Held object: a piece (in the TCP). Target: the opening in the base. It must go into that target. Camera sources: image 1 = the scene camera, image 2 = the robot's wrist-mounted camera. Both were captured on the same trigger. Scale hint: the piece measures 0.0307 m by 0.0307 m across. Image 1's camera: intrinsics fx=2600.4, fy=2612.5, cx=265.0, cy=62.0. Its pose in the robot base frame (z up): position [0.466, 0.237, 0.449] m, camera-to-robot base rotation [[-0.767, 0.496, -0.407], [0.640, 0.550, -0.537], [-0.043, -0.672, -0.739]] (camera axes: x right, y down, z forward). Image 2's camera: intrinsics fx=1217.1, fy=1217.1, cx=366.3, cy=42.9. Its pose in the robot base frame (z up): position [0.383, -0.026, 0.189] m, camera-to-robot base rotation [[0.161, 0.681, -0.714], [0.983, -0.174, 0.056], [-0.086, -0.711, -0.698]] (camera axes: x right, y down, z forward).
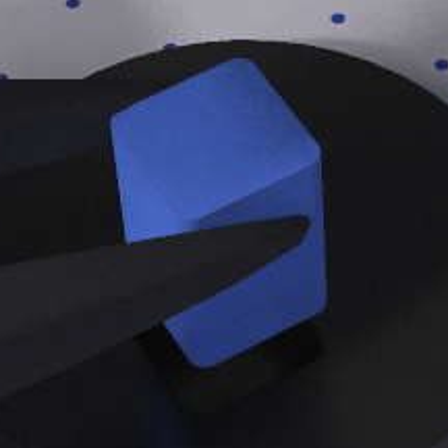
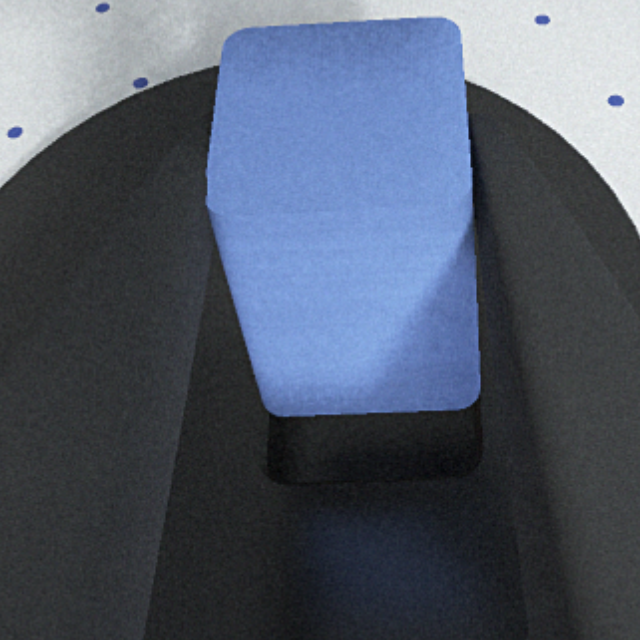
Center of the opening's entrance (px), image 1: (223, 330)
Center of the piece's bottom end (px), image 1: (227, 285)
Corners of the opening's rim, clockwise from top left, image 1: (119, 310), (251, 246), (329, 350), (193, 418)
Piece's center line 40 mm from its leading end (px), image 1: (216, 155)
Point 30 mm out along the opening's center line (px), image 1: (215, 238)
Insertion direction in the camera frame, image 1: [0.04, 0.67, 0.74]
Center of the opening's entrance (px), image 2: (370, 379)
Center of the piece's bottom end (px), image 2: (370, 317)
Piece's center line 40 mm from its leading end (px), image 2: (343, 138)
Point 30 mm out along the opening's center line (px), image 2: (352, 266)
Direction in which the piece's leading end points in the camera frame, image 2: [0.09, 0.71, 0.70]
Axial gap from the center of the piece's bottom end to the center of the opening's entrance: 15.5 mm
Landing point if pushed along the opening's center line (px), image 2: (379, 372)
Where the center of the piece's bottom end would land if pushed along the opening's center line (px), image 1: (231, 332)

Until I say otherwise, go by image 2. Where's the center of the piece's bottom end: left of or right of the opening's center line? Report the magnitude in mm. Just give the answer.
Right, 1.5 mm

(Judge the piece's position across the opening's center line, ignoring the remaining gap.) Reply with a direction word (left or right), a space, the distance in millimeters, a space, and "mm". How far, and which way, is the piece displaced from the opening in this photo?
right 1.5 mm

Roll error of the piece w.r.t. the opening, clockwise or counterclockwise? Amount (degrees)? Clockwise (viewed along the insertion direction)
0°

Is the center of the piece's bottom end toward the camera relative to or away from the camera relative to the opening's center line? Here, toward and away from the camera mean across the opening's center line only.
Away

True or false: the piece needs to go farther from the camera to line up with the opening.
False

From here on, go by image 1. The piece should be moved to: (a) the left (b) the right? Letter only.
a
